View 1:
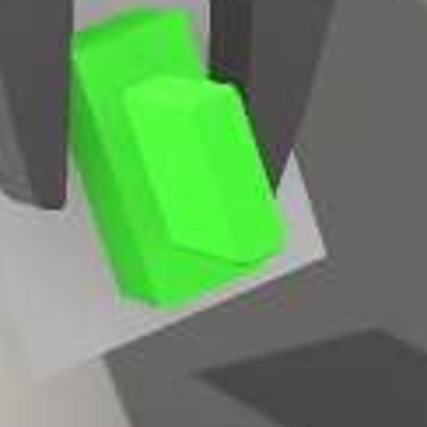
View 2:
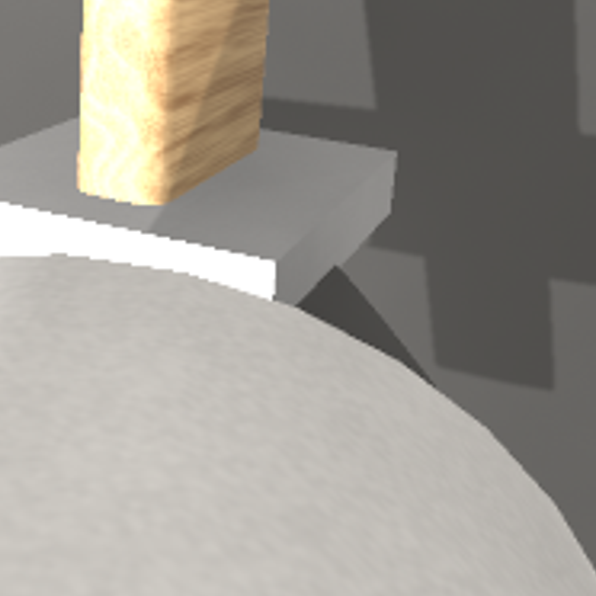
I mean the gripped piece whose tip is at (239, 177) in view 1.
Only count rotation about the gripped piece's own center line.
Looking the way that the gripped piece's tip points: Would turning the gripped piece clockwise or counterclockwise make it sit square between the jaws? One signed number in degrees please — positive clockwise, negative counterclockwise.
-22

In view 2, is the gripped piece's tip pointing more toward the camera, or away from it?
away

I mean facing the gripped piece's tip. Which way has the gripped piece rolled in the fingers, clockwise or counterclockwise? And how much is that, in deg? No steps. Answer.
22° counterclockwise
